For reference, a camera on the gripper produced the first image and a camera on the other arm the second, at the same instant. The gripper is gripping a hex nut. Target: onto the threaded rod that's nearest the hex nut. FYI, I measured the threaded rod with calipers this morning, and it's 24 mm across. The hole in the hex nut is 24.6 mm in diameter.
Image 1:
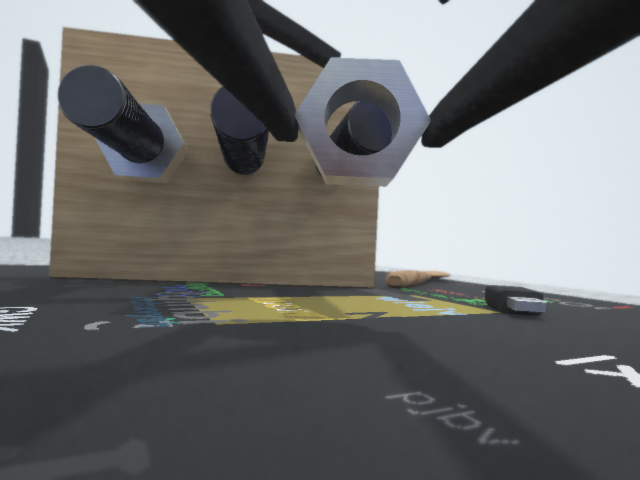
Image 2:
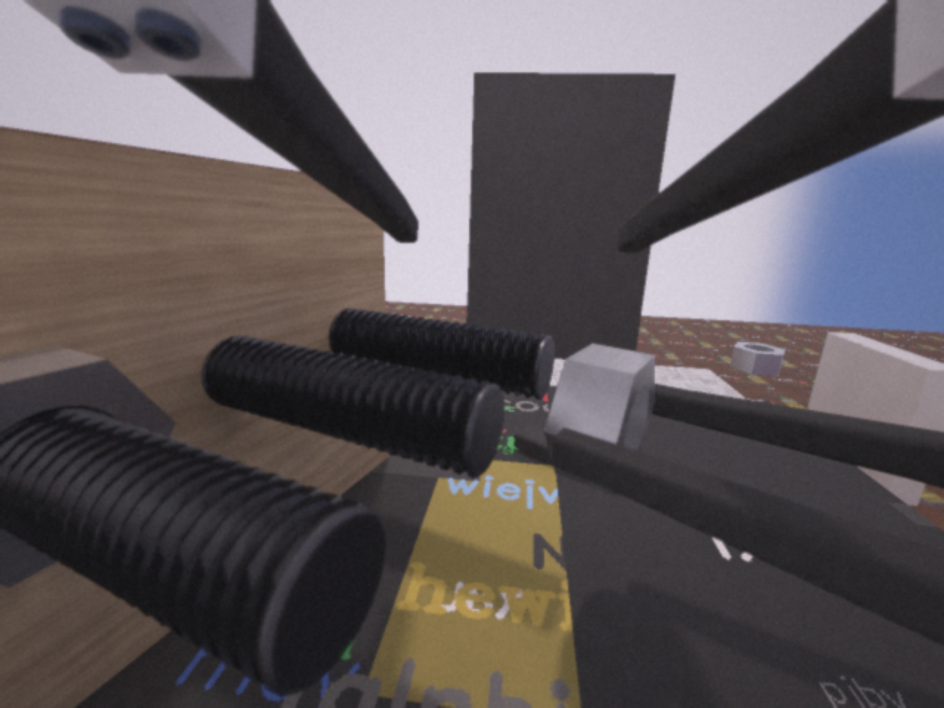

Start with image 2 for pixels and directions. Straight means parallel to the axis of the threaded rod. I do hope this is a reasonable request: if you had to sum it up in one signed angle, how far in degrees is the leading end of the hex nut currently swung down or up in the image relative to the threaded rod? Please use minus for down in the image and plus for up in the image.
+4°
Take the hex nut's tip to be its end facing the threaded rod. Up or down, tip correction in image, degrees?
Down 4°
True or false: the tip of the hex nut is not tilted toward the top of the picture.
False
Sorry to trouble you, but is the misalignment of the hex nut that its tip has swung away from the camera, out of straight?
Yes
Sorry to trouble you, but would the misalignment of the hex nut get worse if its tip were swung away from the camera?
Yes
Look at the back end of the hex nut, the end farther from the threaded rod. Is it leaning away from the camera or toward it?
Toward it
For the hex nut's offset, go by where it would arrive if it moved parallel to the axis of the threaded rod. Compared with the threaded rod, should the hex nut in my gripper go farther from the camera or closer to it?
It should go farther from the camera.
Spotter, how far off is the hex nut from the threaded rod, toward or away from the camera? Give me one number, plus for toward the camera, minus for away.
+6.4 mm
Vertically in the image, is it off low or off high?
Low
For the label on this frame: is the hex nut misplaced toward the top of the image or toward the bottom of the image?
Bottom
